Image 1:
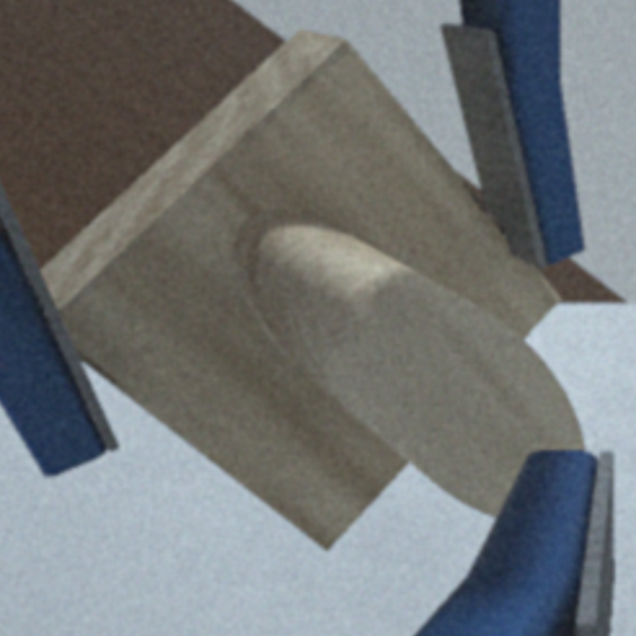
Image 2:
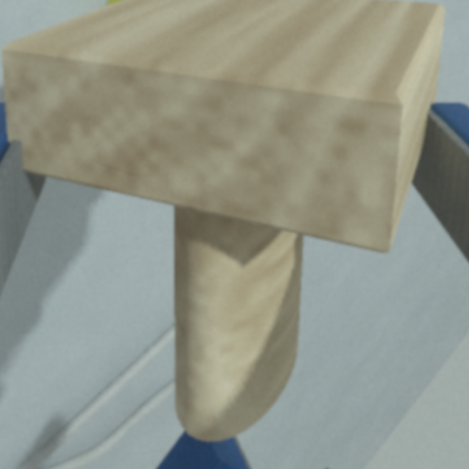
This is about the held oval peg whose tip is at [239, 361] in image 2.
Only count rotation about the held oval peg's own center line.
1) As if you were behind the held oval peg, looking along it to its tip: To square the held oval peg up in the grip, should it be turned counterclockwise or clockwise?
counterclockwise
